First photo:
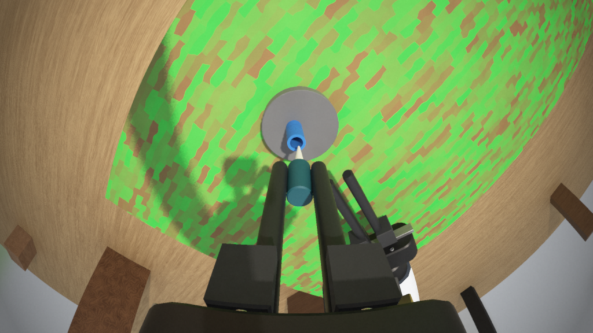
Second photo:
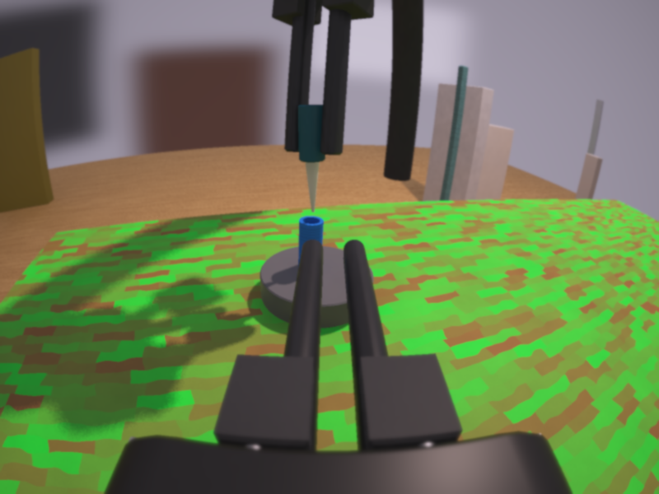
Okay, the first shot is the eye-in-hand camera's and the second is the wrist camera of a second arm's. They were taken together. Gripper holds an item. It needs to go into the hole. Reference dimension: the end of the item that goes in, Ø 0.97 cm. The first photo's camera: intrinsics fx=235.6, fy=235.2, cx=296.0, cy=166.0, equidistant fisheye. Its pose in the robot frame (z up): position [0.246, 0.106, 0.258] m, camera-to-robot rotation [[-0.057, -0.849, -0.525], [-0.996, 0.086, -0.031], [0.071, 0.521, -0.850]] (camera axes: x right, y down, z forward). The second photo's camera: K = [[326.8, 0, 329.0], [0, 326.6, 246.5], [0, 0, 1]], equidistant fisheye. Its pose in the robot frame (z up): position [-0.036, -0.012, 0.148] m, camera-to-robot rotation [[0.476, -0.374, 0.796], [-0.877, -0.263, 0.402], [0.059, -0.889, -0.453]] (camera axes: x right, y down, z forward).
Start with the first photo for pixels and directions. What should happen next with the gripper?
Swing the item's rear end 4° to the right, pivoting on its leading end. Shift the item 1 mm to the left. Then slide it straight in.
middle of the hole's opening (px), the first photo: x=296, y=143
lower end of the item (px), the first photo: x=298, y=146
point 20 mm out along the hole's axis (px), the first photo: x=298, y=153
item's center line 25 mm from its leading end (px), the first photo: x=299, y=160
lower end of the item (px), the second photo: x=313, y=212
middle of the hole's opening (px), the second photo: x=311, y=220
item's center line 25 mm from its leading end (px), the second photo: x=312, y=177
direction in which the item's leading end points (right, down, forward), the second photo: [0.00, 0.91, 0.42]
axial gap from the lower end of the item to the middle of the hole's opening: 7 mm
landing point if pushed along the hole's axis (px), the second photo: x=312, y=221
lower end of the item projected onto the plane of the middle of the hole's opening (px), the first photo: x=298, y=143
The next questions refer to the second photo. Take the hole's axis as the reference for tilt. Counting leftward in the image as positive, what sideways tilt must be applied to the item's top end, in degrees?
-3°
